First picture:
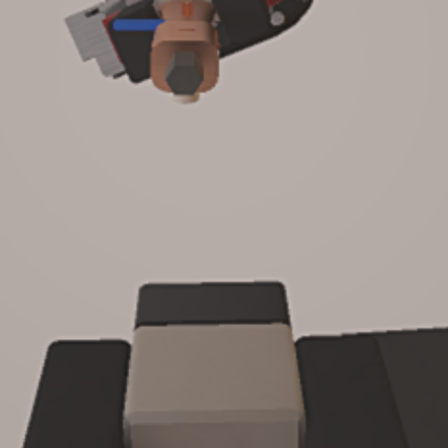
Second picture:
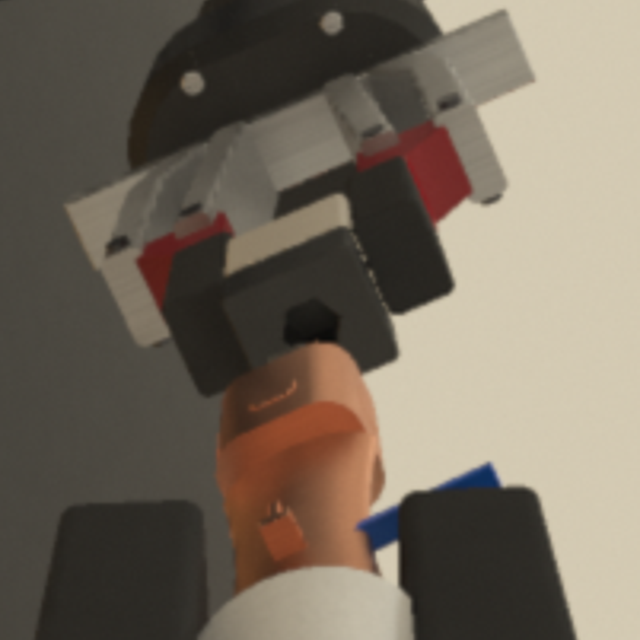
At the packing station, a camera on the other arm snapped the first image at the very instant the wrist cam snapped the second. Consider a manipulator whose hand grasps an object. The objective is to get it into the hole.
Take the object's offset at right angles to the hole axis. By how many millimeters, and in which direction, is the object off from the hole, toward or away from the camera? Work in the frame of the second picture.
18.6 mm toward the camera
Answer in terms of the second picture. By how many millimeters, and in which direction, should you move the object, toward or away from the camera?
18.6 mm away from the camera
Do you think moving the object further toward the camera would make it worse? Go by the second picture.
Yes
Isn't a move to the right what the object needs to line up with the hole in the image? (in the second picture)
Yes
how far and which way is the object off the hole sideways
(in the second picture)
1.9 mm left
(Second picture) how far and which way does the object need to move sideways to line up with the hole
1.9 mm right
